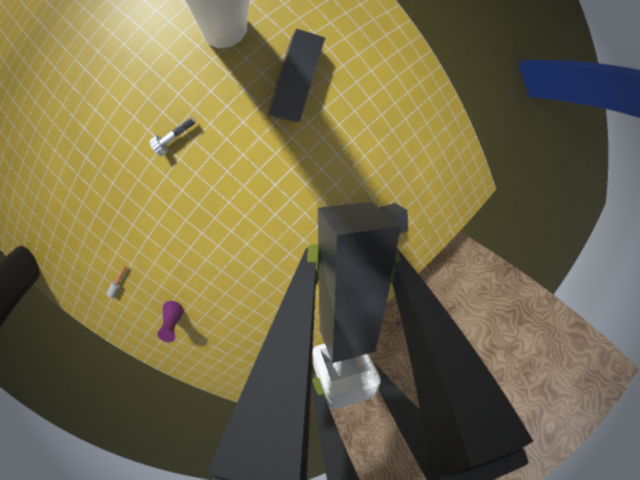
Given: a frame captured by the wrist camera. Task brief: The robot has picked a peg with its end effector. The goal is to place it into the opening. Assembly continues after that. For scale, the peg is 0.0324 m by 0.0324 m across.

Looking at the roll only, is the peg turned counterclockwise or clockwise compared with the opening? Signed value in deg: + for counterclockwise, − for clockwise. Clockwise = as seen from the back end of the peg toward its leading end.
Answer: 0
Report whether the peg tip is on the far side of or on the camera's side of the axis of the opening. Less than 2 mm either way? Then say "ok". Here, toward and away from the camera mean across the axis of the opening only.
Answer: ok
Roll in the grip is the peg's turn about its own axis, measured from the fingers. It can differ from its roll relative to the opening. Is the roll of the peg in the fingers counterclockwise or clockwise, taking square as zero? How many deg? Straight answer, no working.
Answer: Counterclockwise, 17 degrees
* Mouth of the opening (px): (344, 359)
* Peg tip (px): (346, 340)
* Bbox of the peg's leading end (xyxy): [319, 320, 375, 363]
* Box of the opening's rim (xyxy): [319, 340, 370, 381]
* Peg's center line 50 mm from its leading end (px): (351, 290)
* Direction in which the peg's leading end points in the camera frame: [0.01, 0.87, 0.50]
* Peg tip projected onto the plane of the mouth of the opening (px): (344, 359)
